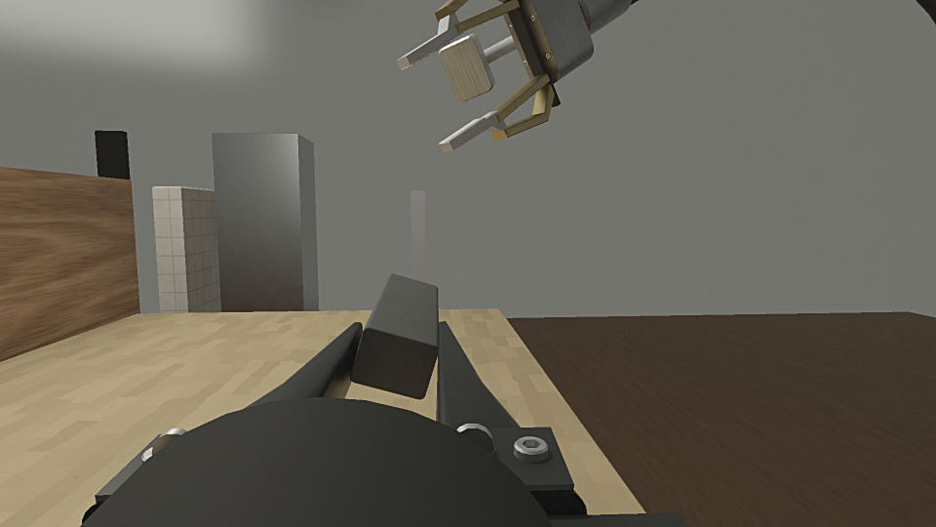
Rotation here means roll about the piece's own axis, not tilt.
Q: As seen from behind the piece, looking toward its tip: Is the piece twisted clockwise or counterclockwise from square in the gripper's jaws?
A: clockwise

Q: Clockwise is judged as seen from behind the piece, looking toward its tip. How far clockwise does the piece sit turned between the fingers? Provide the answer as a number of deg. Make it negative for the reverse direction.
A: 17

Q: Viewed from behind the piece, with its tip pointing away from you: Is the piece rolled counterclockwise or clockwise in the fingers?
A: clockwise

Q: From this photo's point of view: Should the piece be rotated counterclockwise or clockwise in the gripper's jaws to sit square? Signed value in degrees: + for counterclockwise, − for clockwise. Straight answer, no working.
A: 17
